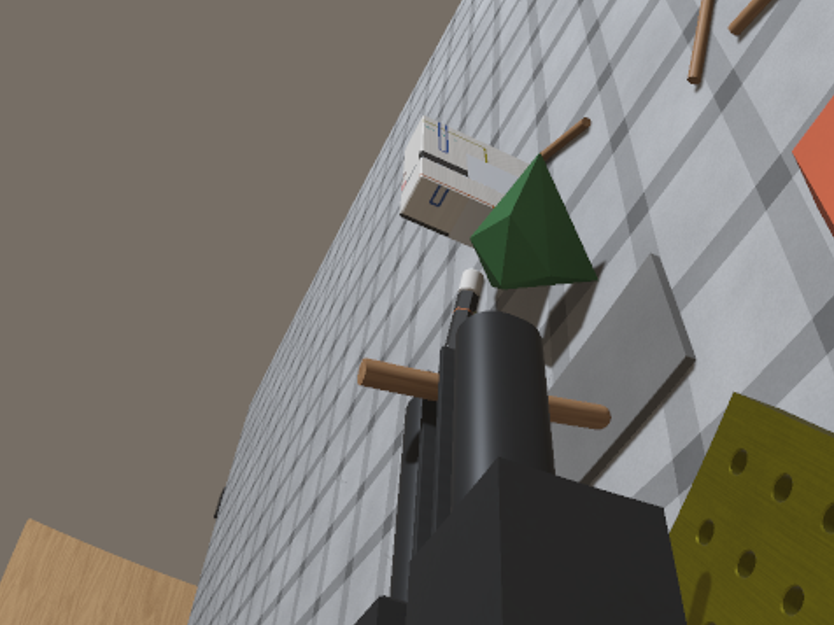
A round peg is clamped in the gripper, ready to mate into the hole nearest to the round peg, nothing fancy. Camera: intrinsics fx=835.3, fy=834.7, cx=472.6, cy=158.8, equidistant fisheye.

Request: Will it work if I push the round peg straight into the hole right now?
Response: Not yet. Tilt the round peg's rear end 8.4° up in the image and 3.9° away from the camera, pivoting on its tip. Move the round peg 1.3 mm toward the camera. Then push it straight in.
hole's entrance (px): x=737, y=462
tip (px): x=609, y=418
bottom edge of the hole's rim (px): x=733, y=474
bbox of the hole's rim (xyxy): [729, 449, 746, 474]
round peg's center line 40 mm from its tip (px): x=373, y=374
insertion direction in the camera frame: [0.89, 0.41, 0.21]
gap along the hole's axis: 26.8 mm
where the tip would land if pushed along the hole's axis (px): x=733, y=460
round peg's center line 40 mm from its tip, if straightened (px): x=381, y=334
